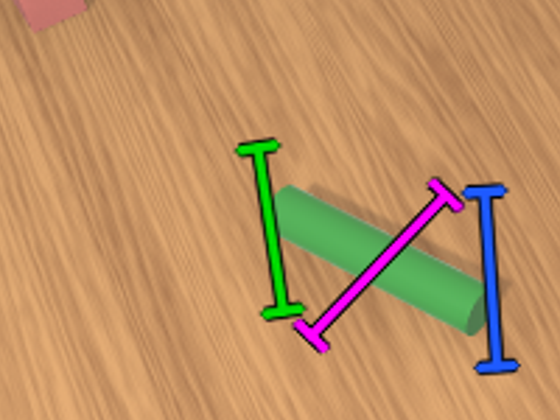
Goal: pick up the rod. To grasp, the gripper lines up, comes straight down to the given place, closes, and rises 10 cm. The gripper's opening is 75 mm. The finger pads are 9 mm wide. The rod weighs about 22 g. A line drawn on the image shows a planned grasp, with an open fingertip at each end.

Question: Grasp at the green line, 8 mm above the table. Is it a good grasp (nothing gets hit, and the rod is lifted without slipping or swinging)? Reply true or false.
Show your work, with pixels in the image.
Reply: Open fingertips: (257, 147) and (283, 311)
Way in: clear.
The fingers overlap it by 10 mm from their tips.
They meet a corner or a slope.
That's too steep for friction to hold.
Answer: false
